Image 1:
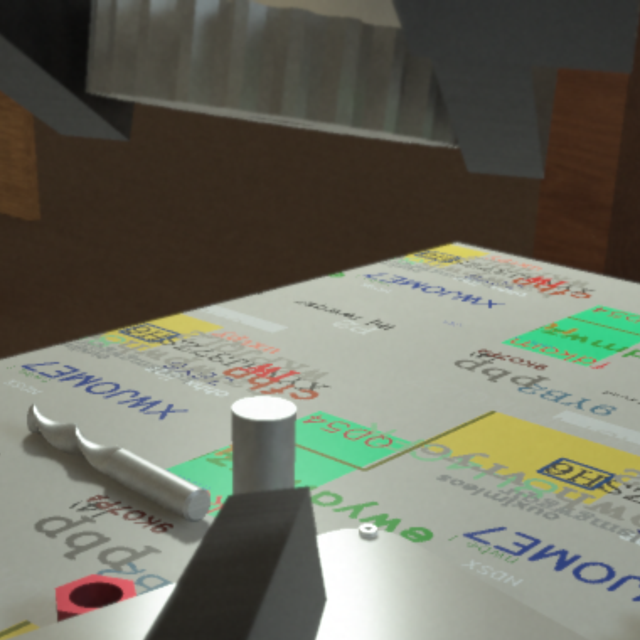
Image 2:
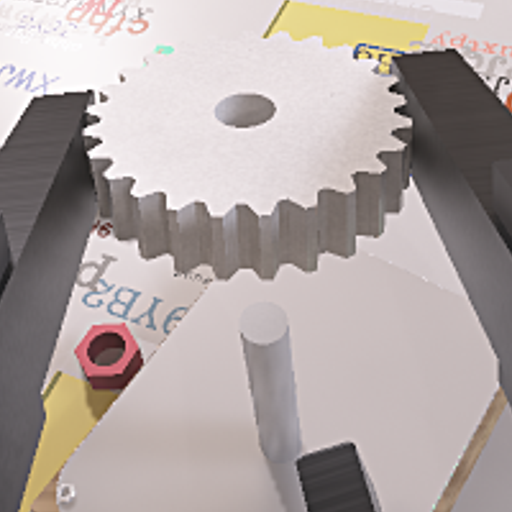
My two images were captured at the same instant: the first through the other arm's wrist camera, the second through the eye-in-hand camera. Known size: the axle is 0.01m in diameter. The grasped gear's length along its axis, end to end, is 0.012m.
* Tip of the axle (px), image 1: (264, 407)
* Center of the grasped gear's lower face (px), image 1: (279, 121)
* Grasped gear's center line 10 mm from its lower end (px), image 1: (287, 47)
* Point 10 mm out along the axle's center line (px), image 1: (264, 346)
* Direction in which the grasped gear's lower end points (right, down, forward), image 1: [-0.14, 0.95, 0.27]
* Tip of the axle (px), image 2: (263, 322)
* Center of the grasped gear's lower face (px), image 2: (248, 170)
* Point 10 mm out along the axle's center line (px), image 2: (259, 293)
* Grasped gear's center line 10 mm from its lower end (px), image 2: (245, 122)
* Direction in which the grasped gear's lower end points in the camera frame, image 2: [0.09, 0.83, 0.54]
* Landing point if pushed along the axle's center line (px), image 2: (267, 310)
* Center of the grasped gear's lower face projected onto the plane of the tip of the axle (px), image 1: (276, 402)
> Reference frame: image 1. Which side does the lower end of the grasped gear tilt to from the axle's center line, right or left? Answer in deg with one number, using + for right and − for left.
-6
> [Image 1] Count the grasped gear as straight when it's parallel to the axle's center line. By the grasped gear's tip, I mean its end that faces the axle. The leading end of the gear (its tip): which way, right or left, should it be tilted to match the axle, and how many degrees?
Right, 6°
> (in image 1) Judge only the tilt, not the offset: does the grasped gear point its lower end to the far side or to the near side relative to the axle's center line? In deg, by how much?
Near side, 9°
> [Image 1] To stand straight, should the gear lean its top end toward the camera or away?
toward
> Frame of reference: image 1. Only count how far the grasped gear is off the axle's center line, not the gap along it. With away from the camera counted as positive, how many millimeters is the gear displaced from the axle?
2.3 mm
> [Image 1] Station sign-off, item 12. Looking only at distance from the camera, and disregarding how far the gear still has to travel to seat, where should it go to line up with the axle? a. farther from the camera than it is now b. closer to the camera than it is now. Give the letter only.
b
